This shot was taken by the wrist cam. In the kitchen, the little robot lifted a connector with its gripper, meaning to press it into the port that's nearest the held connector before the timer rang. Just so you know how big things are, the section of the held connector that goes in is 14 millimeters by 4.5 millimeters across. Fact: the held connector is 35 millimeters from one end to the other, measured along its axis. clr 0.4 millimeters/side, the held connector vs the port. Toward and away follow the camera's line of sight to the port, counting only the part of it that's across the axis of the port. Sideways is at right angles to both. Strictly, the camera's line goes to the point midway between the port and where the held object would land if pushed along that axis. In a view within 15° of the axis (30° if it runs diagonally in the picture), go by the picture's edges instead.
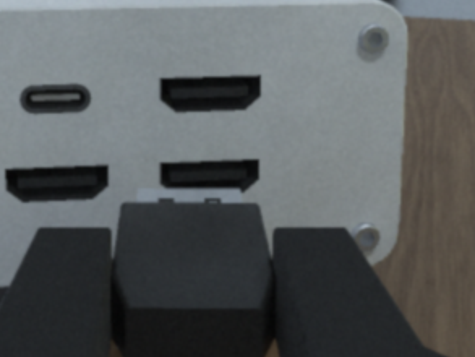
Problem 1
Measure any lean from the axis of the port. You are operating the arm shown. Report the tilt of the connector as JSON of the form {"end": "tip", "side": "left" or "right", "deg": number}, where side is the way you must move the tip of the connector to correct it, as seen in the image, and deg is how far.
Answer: {"end": "tip", "side": "left", "deg": 6.9}
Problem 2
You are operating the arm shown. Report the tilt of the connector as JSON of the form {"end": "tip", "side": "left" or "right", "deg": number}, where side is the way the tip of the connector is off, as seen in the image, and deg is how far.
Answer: {"end": "tip", "side": "right", "deg": 6.9}
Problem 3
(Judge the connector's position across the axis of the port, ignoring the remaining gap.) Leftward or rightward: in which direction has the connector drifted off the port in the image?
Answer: Leftward
